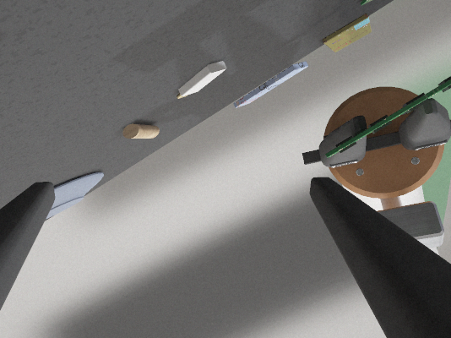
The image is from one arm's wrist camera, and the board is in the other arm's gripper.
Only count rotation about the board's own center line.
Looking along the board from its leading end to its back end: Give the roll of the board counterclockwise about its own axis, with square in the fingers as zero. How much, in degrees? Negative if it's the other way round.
19
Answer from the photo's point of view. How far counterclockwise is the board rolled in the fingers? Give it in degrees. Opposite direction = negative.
19
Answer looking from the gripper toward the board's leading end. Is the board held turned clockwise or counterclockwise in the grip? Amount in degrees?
Clockwise, 19°
